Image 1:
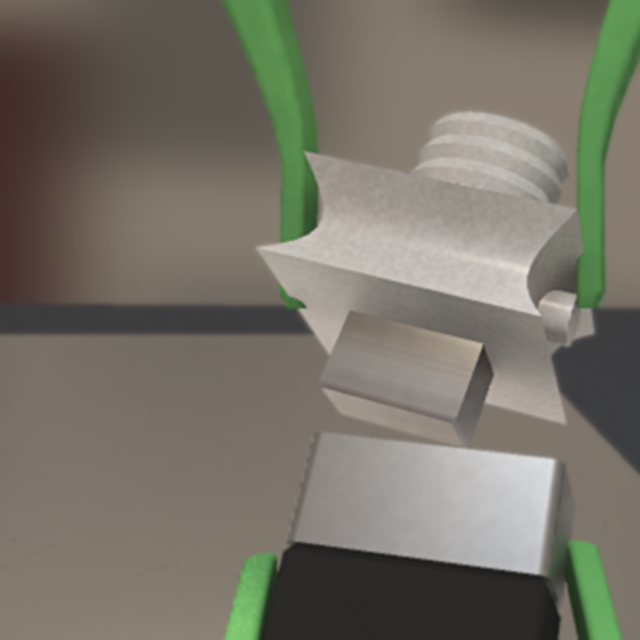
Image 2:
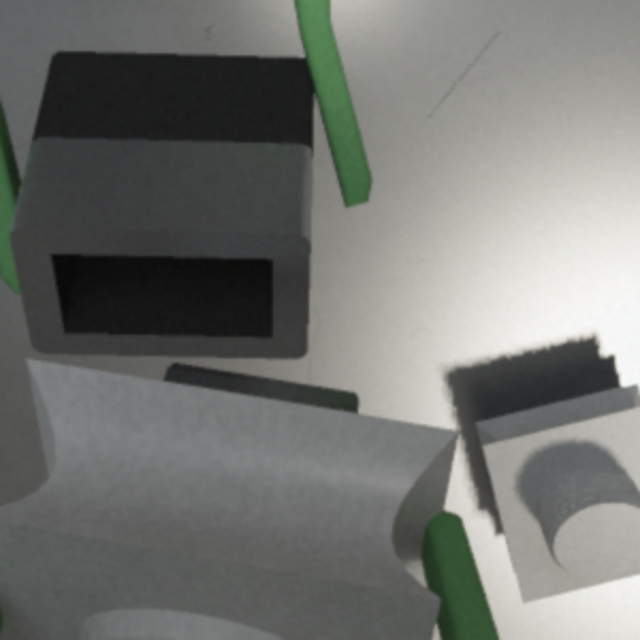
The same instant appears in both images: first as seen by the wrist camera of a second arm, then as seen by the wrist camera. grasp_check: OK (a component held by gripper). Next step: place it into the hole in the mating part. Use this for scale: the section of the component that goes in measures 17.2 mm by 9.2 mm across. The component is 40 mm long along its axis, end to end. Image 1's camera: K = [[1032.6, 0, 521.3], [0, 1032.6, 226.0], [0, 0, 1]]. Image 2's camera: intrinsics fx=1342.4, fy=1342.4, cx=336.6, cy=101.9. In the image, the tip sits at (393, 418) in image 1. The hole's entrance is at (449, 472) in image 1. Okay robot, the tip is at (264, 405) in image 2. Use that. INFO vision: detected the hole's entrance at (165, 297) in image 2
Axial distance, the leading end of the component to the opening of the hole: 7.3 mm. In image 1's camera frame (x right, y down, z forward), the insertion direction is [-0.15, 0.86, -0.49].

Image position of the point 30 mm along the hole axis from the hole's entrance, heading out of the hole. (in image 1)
(495, 231)

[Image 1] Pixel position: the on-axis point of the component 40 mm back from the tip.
(500, 145)

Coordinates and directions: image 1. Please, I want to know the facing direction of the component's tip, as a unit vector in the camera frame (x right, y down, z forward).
[-0.31, 0.84, -0.46]

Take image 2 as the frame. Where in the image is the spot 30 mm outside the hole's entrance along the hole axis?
(127, 615)

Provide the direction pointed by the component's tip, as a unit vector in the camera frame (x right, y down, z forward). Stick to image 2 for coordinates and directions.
[0.16, -0.68, 0.72]

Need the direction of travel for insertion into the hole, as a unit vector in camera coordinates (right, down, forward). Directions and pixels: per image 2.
[0.00, -0.69, 0.73]

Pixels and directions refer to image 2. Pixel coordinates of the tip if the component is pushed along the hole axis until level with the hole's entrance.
(267, 339)

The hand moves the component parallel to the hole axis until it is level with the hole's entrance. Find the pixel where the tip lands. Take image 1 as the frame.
(379, 478)

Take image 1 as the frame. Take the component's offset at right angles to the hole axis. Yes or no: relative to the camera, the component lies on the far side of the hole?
Yes

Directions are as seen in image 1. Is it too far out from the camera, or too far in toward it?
Too far out from the camera, 8.2 mm.

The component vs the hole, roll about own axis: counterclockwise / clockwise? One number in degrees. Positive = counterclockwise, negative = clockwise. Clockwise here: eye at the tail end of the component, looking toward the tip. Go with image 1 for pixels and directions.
-1

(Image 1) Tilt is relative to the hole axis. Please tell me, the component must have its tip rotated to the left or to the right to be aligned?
To the right.

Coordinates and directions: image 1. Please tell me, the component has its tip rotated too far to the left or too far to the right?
Too far to the left.

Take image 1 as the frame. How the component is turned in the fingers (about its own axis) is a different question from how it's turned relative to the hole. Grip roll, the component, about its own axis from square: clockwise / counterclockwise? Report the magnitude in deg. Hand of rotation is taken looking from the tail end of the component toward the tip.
0°

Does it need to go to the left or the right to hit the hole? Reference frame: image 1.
right

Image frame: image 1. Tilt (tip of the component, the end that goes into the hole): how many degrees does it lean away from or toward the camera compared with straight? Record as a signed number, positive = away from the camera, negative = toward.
2°

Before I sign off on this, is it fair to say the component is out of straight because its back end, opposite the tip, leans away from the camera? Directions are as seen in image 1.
No
